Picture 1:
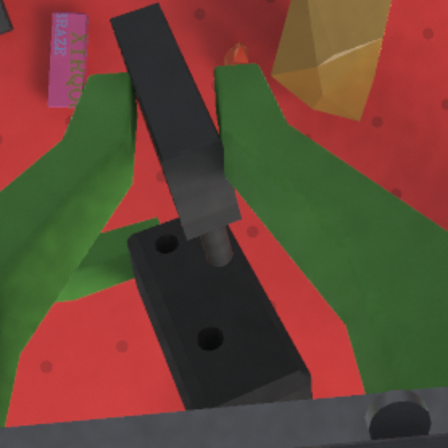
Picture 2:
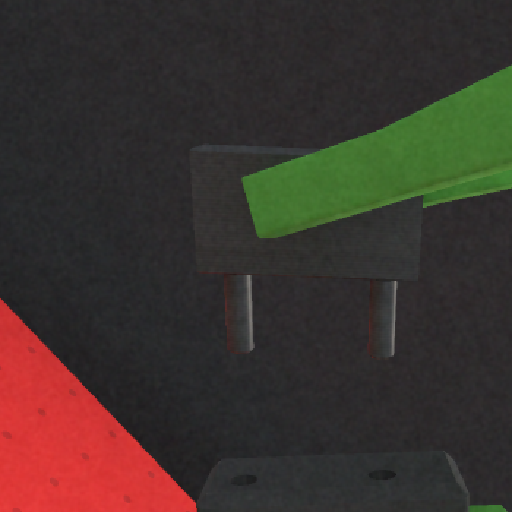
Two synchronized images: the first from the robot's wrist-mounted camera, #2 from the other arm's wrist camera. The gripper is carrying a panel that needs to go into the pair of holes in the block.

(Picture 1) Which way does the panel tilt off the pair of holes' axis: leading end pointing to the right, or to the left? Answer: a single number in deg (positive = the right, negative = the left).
6
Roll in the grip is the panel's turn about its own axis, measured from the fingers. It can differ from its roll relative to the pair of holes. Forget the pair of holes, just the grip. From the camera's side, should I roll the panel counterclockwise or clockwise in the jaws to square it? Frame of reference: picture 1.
clockwise
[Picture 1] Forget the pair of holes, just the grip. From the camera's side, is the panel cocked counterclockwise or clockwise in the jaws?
counterclockwise
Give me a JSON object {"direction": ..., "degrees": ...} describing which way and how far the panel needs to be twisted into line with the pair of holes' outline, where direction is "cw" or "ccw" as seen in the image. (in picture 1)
{"direction": "ccw", "degrees": 5}
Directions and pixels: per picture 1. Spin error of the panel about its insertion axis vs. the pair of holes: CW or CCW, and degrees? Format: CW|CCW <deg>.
CW 5
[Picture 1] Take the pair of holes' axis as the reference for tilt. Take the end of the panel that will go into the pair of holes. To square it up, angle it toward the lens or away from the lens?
Toward the lens
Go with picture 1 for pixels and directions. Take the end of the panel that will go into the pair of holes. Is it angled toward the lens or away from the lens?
Away from the lens
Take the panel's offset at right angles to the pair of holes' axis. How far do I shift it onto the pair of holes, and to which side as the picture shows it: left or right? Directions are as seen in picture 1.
5 mm to the left
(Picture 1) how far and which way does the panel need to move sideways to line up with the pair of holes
5 mm left
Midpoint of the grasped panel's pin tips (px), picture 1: (199, 204)
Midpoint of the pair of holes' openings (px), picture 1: (187, 288)
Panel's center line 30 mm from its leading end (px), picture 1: (166, 97)
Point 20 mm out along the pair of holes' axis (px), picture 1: (175, 222)
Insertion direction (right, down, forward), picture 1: [0.08, 0.84, 0.54]
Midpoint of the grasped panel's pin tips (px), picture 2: (310, 353)
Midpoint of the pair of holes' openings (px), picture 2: (313, 477)
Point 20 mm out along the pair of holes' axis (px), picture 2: (308, 376)
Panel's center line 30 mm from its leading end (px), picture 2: (310, 188)
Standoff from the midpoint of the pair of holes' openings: 23 mm
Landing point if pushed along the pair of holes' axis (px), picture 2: (316, 467)
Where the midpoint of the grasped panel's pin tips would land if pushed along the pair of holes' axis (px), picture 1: (210, 281)
